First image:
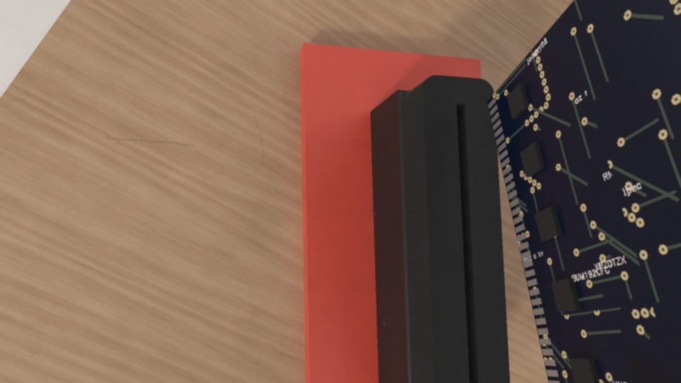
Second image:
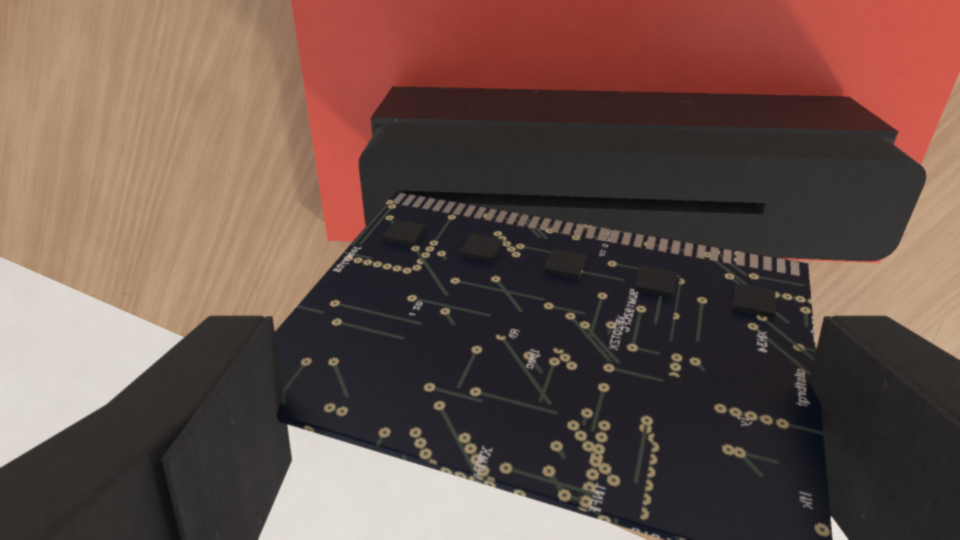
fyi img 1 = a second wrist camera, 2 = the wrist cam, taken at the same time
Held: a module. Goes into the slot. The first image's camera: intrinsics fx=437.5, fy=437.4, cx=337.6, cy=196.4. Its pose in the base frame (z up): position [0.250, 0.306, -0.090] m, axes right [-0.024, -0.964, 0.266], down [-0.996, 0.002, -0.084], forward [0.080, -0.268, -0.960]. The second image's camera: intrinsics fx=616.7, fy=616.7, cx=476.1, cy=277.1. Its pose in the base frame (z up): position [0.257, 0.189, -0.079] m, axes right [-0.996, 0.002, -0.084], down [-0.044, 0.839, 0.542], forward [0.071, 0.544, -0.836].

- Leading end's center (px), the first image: (520, 240)
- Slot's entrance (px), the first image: (467, 240)
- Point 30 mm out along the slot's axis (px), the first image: (551, 242)
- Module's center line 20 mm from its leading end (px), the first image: (578, 213)
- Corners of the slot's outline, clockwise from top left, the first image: (456, 106), (464, 106), (478, 381), (469, 382)
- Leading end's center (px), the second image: (582, 227)
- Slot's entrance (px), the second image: (577, 202)
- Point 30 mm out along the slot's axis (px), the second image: (587, 285)
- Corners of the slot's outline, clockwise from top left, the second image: (400, 190), (762, 202), (759, 214), (401, 201)
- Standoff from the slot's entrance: 16.6 mm
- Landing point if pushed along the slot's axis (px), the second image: (577, 187)
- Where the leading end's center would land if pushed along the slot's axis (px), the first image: (477, 239)
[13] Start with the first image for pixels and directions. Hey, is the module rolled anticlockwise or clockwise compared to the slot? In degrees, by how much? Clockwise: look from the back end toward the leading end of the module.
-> 0°
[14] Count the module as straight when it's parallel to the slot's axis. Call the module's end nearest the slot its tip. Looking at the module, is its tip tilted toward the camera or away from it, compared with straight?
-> away
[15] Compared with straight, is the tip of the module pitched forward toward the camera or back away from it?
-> The tip is pitched back away from the camera.
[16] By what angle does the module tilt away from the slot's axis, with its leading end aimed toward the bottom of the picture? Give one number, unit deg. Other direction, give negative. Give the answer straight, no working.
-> 15
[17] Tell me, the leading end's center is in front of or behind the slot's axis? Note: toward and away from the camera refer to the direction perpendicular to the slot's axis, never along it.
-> Behind
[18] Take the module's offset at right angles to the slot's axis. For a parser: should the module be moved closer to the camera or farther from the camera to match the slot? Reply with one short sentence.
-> It should be moved closer to the camera.
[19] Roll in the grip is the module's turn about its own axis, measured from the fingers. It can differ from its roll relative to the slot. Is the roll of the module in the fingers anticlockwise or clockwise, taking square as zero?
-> Anticlockwise
